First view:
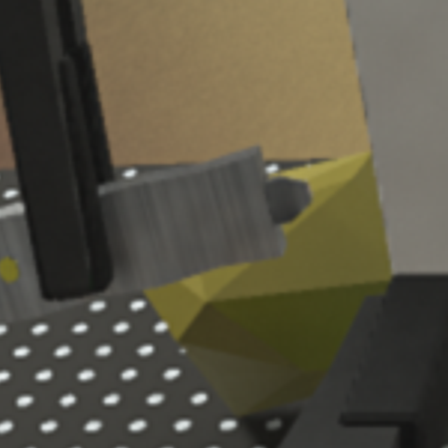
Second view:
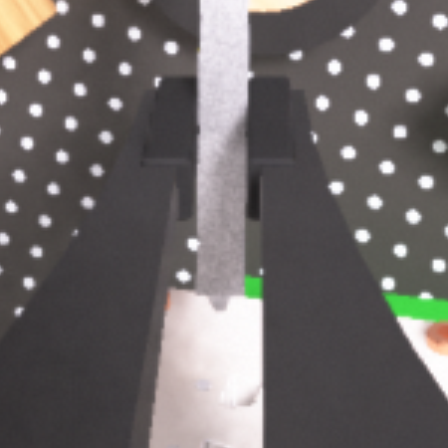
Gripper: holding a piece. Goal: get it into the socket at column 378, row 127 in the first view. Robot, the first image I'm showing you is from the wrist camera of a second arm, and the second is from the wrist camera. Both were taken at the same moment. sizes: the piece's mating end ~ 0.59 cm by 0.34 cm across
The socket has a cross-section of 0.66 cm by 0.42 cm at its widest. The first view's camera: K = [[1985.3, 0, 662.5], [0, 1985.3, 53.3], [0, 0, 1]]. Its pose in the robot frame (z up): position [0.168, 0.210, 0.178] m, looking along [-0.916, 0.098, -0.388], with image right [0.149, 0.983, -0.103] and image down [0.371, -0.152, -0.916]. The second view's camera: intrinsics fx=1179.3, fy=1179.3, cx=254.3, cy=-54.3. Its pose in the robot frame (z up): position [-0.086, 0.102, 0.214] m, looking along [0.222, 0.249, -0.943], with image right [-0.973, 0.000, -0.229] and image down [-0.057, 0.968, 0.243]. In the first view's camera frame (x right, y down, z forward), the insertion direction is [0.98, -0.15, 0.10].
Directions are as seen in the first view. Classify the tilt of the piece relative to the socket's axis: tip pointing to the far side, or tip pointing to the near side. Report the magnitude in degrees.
near side, 2 degrees

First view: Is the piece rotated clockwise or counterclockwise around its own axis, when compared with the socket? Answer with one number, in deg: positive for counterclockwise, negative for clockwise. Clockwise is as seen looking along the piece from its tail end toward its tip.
+13

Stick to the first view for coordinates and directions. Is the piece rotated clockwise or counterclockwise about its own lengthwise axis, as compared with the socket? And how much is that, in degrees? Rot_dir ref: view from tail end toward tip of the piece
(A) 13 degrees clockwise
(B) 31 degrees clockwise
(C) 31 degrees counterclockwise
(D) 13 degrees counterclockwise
D

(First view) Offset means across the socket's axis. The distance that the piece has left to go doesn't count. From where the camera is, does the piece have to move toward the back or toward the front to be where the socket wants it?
back

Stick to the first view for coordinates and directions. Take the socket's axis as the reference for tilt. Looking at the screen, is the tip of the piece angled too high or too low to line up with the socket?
Too high
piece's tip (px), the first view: (310, 190)
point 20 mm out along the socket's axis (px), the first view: (211, 153)
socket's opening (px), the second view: (241, 391)
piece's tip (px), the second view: (220, 308)
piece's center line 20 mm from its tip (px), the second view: (222, 167)
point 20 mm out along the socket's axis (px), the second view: (240, 256)
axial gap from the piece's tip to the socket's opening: 9.0 mm
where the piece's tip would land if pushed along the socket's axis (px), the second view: (221, 366)
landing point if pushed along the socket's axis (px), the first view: (385, 178)
